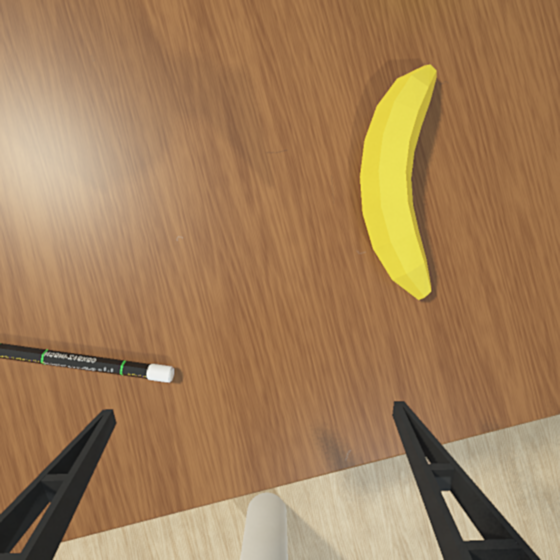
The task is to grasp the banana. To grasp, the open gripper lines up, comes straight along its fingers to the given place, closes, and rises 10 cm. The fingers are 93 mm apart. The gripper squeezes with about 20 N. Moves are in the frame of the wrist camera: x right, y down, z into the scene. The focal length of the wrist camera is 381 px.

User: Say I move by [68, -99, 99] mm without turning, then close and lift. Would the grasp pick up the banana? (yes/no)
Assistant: yes

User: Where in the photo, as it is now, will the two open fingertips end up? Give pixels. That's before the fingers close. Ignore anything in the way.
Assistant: [302, 189] and [458, 184]
